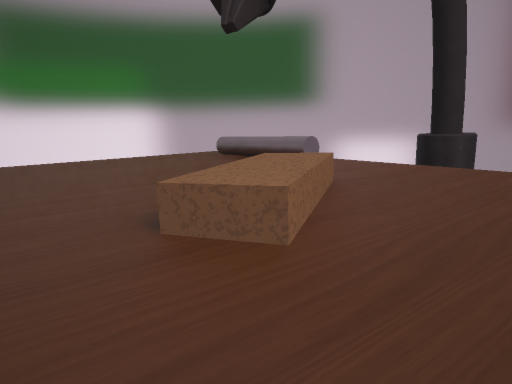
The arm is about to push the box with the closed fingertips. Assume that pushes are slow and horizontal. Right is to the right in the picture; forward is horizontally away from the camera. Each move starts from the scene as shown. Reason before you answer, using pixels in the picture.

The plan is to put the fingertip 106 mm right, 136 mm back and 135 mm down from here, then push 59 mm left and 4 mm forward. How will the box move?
Center of mass: (272, 181)
Path: (368, 166) to (286, 168)
Looking along the push, its line passes 57 mm right of the center of mass.
Pushing on the right turns it counterclockwise.
Answer: It slides, and turns counterclockwise by about 25° (seen from above).

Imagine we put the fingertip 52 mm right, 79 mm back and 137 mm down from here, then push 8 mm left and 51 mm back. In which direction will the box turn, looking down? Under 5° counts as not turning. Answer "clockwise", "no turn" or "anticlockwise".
Center of mass: (272, 181)
Path: (286, 163) to (282, 171)
Looking along the push, its line passes 1 mm left of the center of mass.
That leaves almost no lever to turn it.
Answer: no turn
